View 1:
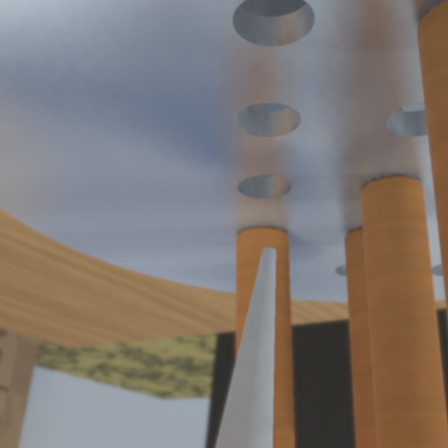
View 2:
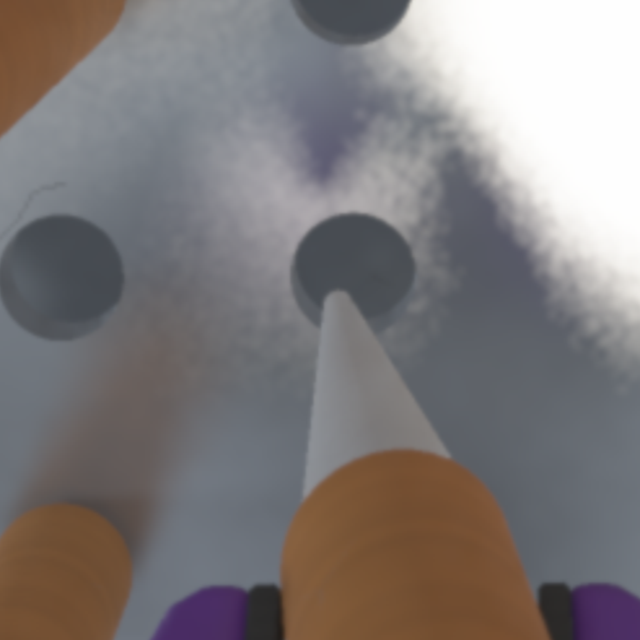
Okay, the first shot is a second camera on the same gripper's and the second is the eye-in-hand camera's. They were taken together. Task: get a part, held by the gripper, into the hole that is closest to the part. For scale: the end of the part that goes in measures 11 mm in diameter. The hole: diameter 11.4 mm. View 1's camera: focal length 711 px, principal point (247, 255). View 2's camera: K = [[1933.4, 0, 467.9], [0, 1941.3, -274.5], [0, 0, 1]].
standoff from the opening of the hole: 22.3 mm
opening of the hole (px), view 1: (268, 120)
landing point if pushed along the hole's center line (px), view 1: (267, 133)
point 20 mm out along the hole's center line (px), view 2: (339, 350)
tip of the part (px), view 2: (337, 304)
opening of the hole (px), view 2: (353, 275)
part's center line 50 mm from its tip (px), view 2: (405, 601)
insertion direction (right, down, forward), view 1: [-0.01, -0.94, 0.35]

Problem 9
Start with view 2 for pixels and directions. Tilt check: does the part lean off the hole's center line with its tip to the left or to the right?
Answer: left
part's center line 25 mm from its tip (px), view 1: (250, 398)
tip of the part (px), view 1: (269, 249)
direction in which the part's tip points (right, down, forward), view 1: [0.13, -0.93, 0.35]
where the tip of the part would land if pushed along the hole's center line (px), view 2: (353, 227)

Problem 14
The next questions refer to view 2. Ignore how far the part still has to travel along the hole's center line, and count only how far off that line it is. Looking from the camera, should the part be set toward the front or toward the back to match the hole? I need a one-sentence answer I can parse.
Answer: It should be set toward the back.

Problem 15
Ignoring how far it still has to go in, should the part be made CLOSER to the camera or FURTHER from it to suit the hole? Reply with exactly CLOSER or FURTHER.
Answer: FURTHER
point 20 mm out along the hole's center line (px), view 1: (270, 227)
